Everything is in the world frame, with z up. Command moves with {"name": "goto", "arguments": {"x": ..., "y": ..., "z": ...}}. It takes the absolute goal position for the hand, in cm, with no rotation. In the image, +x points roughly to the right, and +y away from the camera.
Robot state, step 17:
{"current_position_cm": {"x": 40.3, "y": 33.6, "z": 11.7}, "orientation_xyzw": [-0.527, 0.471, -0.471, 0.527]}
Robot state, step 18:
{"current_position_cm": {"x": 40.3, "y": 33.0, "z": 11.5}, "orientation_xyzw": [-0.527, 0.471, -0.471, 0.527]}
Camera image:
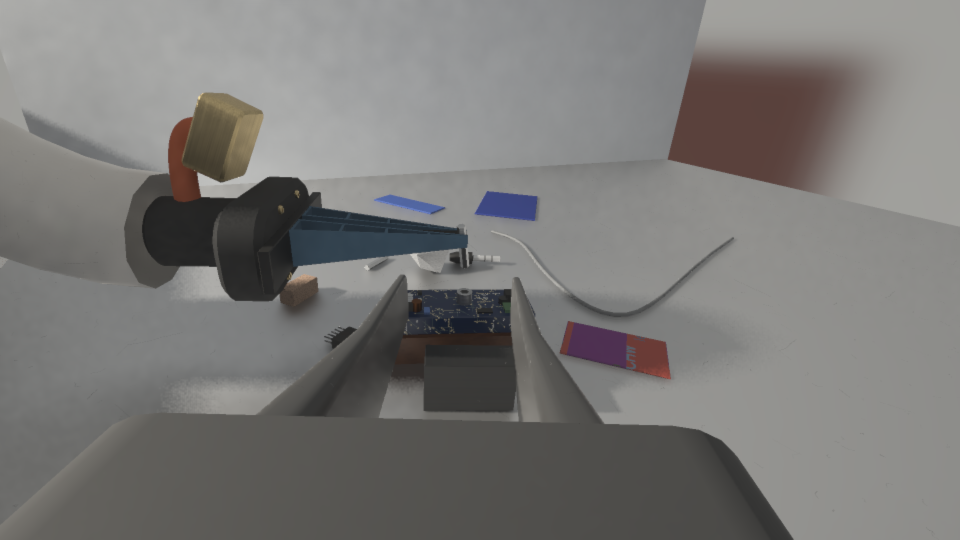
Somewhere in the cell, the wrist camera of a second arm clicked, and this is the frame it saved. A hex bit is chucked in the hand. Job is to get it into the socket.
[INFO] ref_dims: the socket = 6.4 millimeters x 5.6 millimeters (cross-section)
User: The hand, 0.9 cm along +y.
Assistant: {"name": "goto", "arguments": {"x": 40.3, "y": 33.9, "z": 11.5}}

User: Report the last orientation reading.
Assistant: [-0.527, 0.471, -0.471, 0.527]
